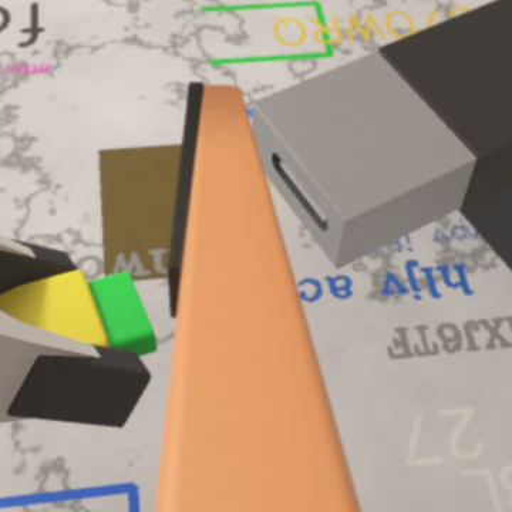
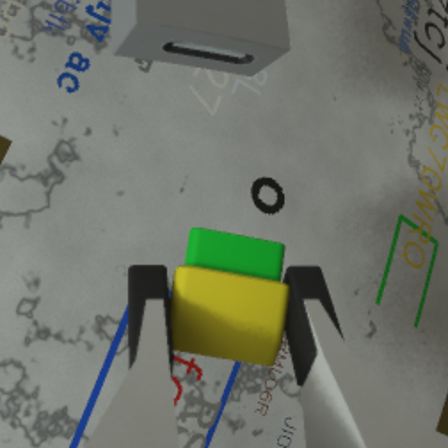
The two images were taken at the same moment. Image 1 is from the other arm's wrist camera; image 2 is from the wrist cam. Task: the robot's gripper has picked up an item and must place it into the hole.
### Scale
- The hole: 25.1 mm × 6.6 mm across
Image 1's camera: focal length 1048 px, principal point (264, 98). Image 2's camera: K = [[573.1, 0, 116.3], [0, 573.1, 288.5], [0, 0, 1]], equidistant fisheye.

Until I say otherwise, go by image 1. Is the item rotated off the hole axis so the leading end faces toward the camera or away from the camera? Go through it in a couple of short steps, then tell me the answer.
If it were straight, the item would be seen about 78° from end-on
It's seen about 83° from end-on
Its tail end leans 83 - 78 = 5° away from the camera, so its leading end points toward the camera
So: Toward
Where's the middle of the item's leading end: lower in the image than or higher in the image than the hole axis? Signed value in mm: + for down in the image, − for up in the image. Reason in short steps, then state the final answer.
Leading end at (142, 309), hole at (299, 191)
Gap along the axis ≈ 46.2 mm
Pushed straight in, it lands at (316, 226)
Its miss has a component of 39.3 px down in the image
Scale that way ≈ 4.2 px/mm
Offset = 39.3 / 4.2 = 9.4 mm
So: 9.4
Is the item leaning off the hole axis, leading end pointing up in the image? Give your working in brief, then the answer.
Leading end at (142, 309)
10 mm back along its center line: (98, 322)
If it were straight, that would be at (100, 329)
The difference has a component of 7.4 px up in the image
At about 4.62 px/mm, that's 7.4 / 4.62 = 1.6 mm
Its tail end leans asin(1.6 / 10) = 9° that way, so its leading end points down in the image
So: No
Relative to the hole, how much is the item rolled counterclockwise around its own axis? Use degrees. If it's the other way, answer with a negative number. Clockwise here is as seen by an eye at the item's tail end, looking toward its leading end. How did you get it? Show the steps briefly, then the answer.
Across its leading end, its midline runs from (140, 299) to (143, 319)
Matched to the hole, that would run from (141, 302) to (142, 316)
So it's rolled about 17° counterclockwise
So: 17
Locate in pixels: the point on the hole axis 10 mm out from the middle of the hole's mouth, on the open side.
(263, 207)
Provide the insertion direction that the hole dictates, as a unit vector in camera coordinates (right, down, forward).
[0.85, -0.35, 0.39]
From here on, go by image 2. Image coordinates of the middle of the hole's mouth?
(209, 53)
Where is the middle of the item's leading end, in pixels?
(238, 237)
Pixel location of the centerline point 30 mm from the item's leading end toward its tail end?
(219, 357)
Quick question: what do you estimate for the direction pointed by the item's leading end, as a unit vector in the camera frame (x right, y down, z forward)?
[0.17, -0.98, 0.09]
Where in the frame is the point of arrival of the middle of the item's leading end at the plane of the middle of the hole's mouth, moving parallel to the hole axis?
(230, 64)
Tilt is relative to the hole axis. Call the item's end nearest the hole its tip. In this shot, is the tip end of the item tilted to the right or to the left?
It's tilted to the right.
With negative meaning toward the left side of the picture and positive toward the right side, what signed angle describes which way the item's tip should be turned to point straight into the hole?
-9°
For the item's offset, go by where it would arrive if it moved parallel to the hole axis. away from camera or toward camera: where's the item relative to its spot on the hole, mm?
away from camera, 7.7 mm
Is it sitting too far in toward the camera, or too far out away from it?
Too far out away from it
